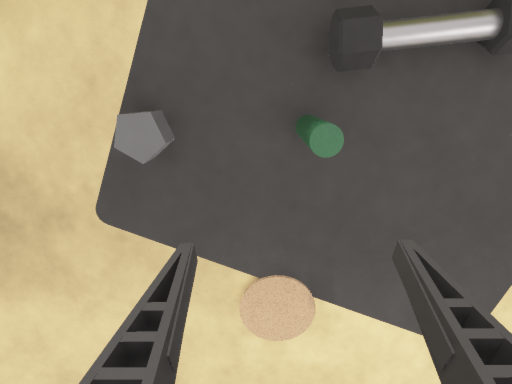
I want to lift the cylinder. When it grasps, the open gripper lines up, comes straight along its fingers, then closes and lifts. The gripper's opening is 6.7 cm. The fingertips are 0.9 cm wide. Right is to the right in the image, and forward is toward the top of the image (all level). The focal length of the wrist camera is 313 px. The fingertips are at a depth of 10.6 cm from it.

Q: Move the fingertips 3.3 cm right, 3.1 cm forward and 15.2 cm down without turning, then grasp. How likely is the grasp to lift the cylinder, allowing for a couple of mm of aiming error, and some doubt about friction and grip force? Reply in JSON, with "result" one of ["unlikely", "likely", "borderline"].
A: {"result": "likely"}

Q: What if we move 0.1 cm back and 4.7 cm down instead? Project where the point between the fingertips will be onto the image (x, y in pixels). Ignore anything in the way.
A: (284, 207)

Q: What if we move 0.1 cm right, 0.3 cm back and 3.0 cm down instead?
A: (289, 223)

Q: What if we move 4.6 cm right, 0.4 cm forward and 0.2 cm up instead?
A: (436, 243)

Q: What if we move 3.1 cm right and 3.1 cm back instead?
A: (374, 327)

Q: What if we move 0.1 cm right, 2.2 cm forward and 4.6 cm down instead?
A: (287, 159)

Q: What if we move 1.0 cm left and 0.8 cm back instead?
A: (263, 271)

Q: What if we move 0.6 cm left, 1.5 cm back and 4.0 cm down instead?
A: (272, 239)

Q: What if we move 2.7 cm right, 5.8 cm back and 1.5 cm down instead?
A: (347, 354)
